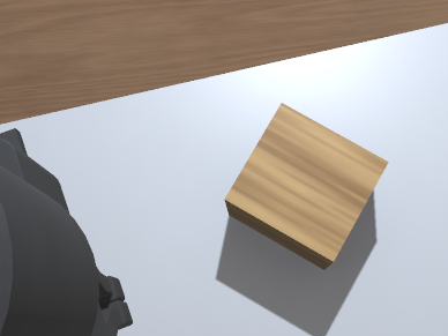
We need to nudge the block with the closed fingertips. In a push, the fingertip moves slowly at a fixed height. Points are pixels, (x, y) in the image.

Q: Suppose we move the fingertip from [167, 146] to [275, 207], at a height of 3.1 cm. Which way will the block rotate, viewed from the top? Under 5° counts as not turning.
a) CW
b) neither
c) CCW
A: c
